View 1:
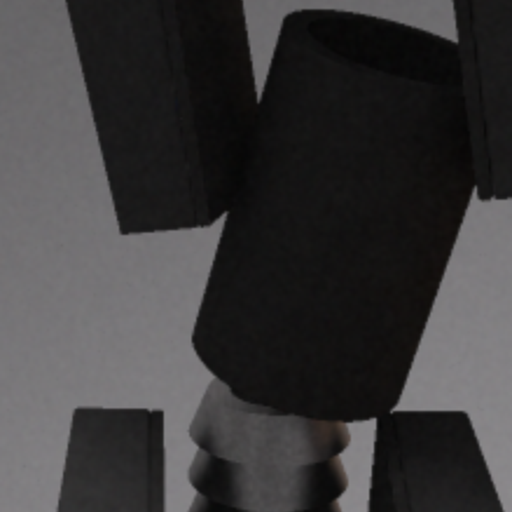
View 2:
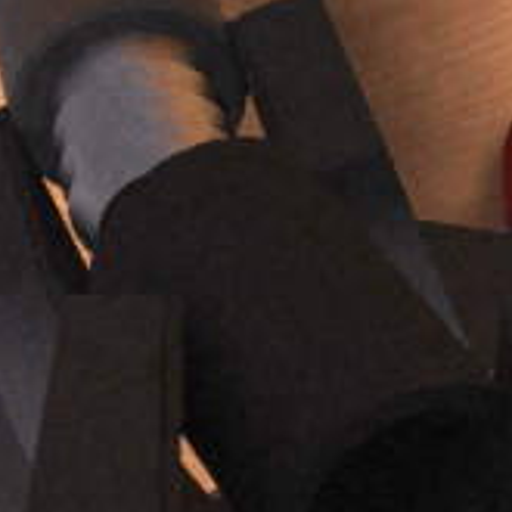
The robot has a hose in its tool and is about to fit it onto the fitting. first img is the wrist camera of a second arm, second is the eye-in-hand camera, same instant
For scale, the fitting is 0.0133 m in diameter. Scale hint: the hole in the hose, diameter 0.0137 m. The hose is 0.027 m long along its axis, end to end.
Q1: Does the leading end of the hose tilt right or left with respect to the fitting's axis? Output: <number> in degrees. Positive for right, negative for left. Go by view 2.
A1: -13
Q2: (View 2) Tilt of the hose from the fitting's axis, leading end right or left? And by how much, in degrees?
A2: left, 13°
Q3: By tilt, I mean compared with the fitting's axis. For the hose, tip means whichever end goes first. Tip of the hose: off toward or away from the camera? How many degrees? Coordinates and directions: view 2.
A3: Toward, 6°
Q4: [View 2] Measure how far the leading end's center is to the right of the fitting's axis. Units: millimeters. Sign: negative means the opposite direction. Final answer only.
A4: 1.9
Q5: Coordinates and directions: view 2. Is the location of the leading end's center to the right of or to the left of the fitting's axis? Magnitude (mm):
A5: right, 1.9 mm
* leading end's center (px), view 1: (295, 366)
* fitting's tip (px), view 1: (271, 390)
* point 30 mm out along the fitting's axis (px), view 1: (285, 23)
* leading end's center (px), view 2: (203, 241)
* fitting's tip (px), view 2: (171, 228)
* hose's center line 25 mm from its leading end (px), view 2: (386, 476)
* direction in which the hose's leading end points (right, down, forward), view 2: [-0.40, -0.54, 0.74]
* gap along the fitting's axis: 2.3 mm
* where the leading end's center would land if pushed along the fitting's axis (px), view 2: (197, 222)
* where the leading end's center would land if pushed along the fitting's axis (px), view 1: (293, 392)
